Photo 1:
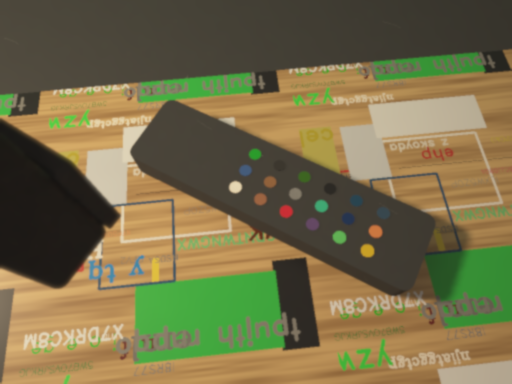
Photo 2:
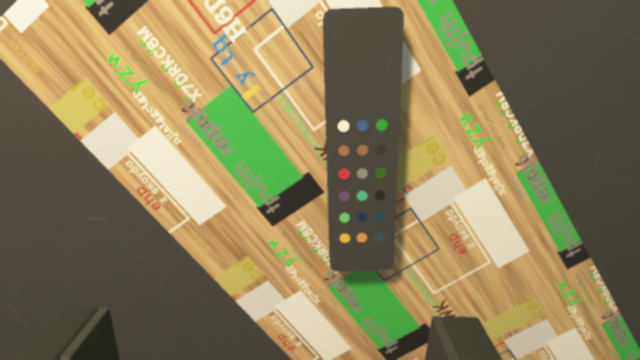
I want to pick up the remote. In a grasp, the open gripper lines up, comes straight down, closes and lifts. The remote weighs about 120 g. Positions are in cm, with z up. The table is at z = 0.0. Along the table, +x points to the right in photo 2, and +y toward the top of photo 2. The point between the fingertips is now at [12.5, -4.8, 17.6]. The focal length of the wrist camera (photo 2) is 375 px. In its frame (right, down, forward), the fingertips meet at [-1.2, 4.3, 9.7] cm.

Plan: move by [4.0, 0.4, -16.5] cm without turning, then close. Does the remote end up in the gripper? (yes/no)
yes

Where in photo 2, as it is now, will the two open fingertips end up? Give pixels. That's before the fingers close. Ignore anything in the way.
[301, 149] and [421, 152]
